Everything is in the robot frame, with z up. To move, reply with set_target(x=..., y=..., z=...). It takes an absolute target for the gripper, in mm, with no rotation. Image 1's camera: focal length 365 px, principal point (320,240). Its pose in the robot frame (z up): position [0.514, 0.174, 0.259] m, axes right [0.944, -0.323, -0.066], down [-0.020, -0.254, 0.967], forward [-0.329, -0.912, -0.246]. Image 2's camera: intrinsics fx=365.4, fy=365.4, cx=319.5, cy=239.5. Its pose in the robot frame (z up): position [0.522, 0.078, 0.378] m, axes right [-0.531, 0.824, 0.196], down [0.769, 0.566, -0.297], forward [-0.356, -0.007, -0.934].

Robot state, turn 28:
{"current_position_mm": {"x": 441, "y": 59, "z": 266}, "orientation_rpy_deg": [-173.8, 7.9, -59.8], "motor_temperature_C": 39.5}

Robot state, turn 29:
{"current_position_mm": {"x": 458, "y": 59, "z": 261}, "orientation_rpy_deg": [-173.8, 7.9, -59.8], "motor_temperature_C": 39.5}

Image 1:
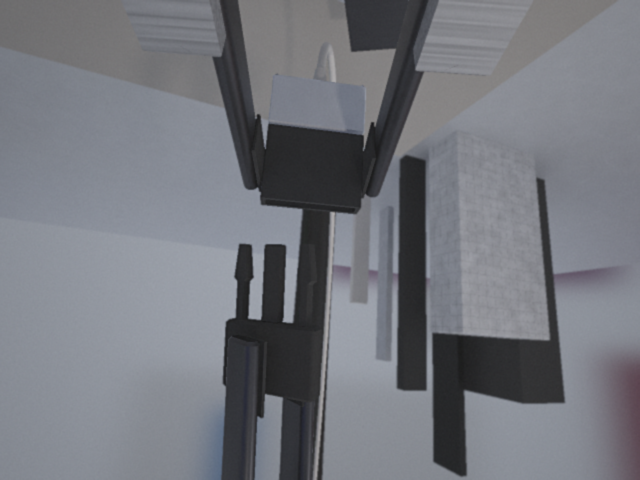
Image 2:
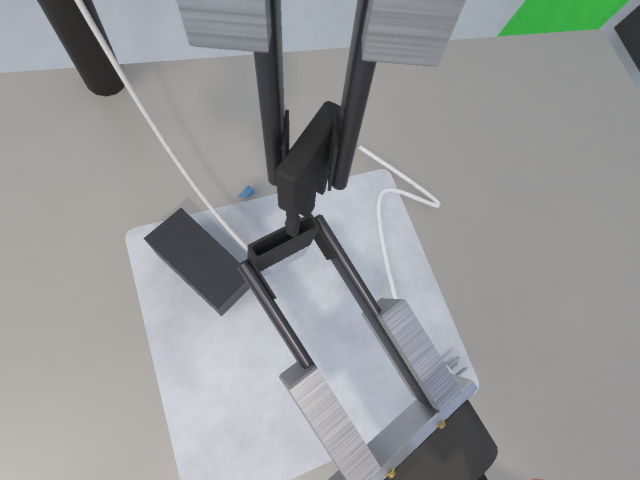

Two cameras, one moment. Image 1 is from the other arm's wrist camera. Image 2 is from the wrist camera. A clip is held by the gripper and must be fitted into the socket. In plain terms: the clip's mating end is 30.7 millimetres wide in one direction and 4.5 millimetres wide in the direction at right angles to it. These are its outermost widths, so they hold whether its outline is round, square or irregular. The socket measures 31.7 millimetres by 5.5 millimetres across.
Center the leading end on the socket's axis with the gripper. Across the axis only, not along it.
set_target(x=469, y=56, z=261)

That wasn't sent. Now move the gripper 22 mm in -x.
set_target(x=436, y=59, z=261)
